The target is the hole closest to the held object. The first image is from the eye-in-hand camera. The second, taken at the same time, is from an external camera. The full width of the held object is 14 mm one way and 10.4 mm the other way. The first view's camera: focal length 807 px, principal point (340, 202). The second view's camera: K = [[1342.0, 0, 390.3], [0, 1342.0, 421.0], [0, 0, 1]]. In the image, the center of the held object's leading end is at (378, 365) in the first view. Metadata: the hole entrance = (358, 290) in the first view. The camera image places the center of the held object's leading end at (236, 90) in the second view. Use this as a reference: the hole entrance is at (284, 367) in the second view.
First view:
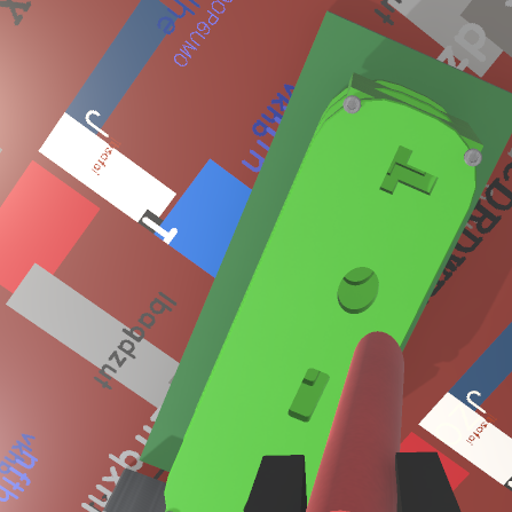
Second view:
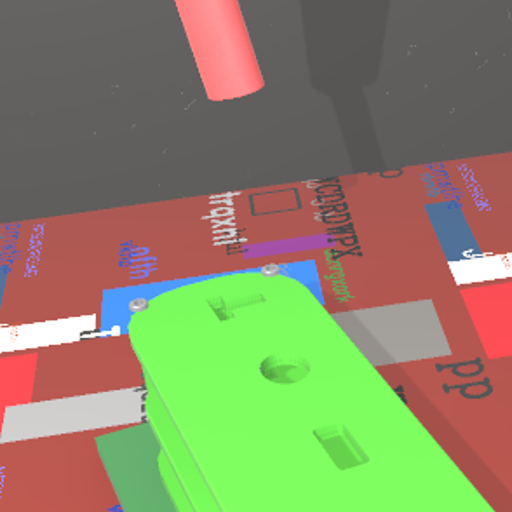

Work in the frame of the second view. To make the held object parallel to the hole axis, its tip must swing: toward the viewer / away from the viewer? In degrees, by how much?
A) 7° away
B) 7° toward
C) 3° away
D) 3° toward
A

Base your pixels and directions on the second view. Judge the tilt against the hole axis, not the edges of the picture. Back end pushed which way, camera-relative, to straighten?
Toward the camera.

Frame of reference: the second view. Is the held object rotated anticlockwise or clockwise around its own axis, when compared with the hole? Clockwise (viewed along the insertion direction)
Anticlockwise

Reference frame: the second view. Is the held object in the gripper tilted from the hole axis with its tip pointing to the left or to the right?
Right

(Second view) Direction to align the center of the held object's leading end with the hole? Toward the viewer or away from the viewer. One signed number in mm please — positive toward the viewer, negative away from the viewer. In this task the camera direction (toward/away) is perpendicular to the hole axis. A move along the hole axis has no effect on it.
9.3

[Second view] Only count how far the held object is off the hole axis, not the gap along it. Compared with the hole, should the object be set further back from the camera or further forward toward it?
Further forward
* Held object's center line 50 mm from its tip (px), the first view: (361, 462)
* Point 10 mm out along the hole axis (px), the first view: (357, 304)
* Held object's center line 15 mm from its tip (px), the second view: (212, 18)
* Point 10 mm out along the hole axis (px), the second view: (278, 329)
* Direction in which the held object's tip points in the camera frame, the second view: [0.27, 0.85, 0.45]
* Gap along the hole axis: 61.1 mm
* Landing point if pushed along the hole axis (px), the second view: (276, 348)
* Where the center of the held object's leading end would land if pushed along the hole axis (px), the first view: (375, 263)
